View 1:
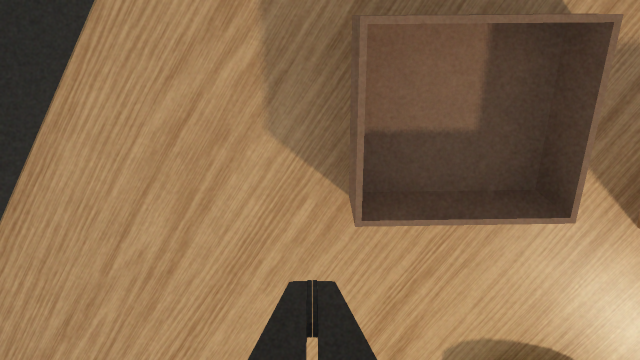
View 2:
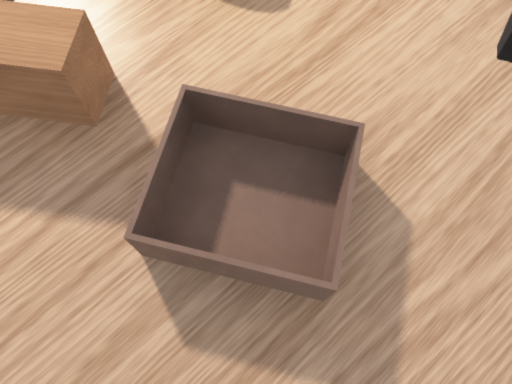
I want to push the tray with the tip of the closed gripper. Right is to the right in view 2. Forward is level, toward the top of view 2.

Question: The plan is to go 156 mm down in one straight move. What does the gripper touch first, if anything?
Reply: Nothing
